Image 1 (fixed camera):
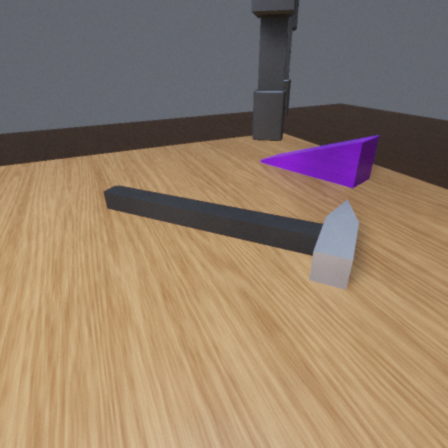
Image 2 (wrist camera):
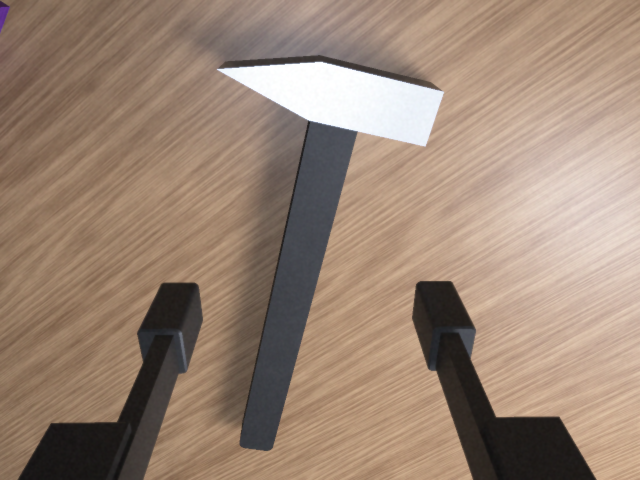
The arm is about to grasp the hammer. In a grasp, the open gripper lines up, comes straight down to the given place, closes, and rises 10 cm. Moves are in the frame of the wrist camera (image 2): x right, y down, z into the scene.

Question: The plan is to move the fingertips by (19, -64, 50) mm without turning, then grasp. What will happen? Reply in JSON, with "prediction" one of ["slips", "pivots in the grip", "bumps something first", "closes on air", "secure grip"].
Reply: {"prediction": "secure grip"}

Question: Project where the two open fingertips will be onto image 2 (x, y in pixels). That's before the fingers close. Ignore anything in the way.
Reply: (281, 122) and (436, 122)
